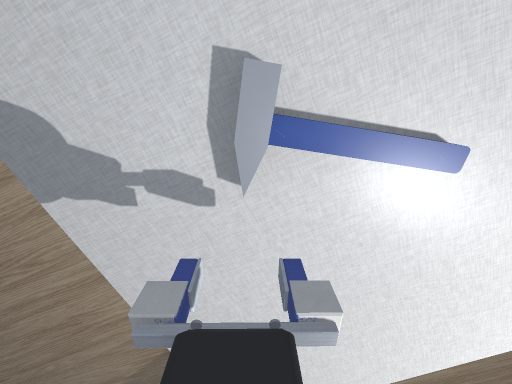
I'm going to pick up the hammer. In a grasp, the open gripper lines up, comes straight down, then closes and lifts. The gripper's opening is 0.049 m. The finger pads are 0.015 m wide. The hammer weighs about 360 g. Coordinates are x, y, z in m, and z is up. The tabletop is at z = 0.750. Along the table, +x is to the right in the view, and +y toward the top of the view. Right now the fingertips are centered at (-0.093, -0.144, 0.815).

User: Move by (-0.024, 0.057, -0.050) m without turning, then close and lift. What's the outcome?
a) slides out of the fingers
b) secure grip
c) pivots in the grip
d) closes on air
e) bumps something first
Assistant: e

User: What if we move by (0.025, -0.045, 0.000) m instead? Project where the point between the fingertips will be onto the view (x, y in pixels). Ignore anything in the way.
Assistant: (277, 317)

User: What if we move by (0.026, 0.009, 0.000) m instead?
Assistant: (282, 255)
